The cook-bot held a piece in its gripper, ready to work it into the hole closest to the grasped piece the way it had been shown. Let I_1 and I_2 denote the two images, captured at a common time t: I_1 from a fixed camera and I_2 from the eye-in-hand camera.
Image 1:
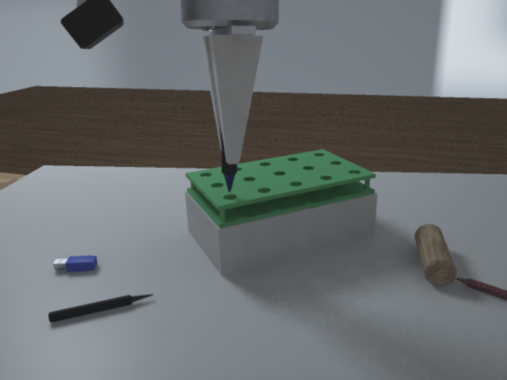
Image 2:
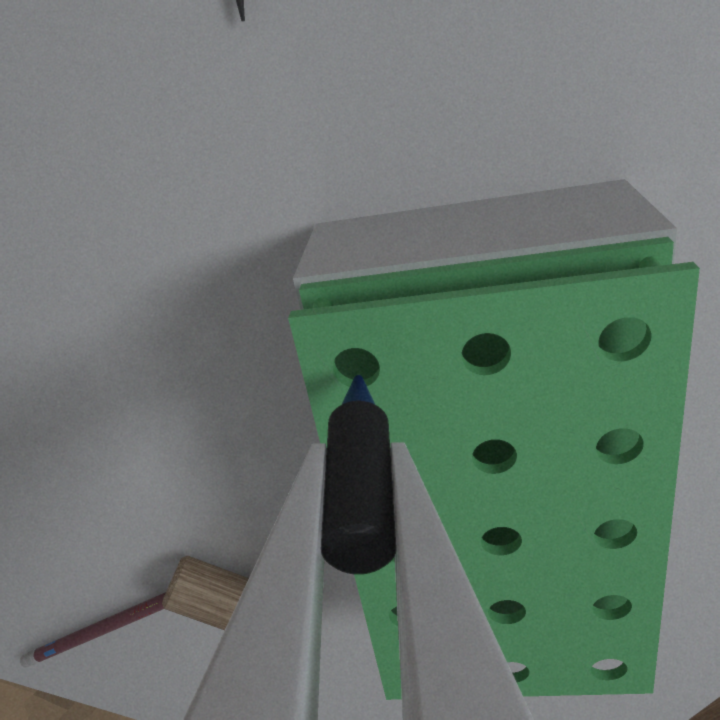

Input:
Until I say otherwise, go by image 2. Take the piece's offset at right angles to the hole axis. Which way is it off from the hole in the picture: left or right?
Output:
Right
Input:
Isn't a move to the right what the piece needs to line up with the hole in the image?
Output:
No
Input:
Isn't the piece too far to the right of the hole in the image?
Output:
Yes
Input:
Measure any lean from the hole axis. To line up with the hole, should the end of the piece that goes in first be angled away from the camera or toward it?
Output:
away
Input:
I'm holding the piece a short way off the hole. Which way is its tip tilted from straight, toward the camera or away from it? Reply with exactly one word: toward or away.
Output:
toward
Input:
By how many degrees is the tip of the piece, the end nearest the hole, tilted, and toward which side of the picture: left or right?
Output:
5° to the left
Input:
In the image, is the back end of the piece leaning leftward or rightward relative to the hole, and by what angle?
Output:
Rightward, 5°
